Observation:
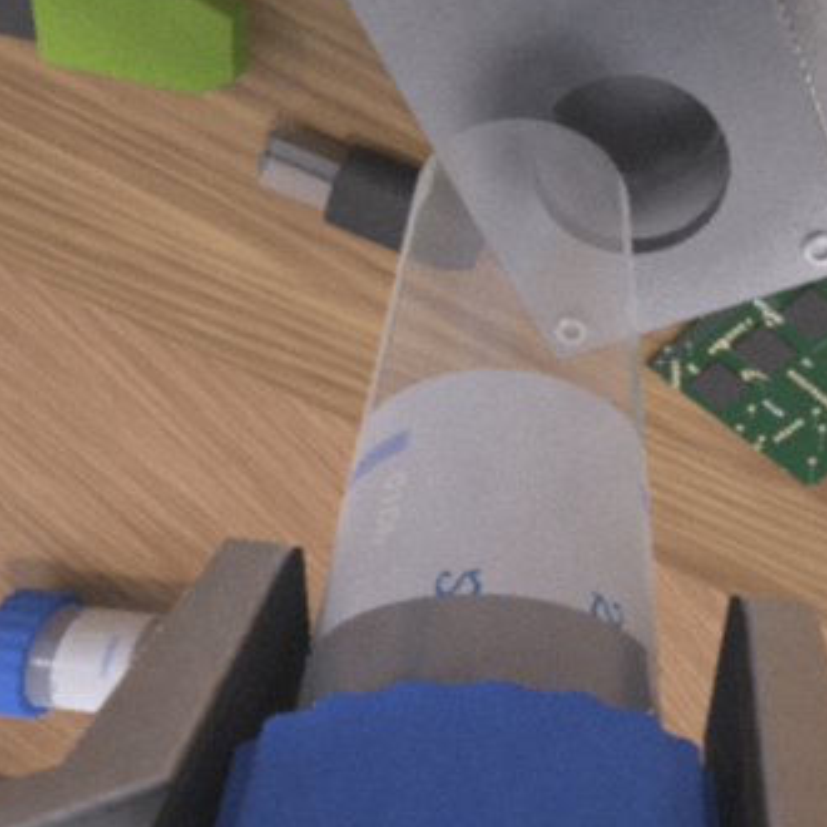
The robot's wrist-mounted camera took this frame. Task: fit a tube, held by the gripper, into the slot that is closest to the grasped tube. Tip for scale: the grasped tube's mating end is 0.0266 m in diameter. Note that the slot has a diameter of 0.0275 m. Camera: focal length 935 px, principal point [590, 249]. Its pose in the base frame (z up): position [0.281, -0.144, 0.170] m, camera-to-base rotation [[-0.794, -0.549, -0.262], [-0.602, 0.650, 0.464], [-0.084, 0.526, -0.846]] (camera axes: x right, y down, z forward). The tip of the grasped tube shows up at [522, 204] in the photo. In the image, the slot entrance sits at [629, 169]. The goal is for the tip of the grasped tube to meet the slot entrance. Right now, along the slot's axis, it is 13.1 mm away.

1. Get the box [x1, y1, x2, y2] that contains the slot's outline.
[531, 75, 730, 254]

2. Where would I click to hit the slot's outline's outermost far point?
[610, 252]

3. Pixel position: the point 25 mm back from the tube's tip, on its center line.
[511, 347]

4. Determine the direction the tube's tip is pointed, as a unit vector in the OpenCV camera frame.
[-0.01, -0.64, 0.77]

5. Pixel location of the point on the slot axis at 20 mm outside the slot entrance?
[621, 245]

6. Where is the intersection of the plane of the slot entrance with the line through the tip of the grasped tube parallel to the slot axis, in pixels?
[536, 158]

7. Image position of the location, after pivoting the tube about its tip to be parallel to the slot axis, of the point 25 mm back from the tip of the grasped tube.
[487, 322]

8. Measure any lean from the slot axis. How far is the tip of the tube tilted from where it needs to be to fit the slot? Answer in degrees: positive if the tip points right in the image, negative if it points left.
-6.6°

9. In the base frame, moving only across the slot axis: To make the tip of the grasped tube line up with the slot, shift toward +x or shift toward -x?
-x

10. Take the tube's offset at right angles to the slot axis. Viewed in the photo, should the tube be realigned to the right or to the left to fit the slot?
Right

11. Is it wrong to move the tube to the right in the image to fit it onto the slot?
No

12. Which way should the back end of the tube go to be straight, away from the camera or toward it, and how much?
Toward the camera, 6.6 degrees.

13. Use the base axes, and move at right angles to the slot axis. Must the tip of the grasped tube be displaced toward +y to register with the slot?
No

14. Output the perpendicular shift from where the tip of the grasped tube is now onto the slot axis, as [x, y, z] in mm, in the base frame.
[-11.0, -6.9, 0.0]

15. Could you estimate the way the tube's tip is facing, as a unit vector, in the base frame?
[0.15, -0.05, -0.99]

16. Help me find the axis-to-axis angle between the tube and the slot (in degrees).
9.4
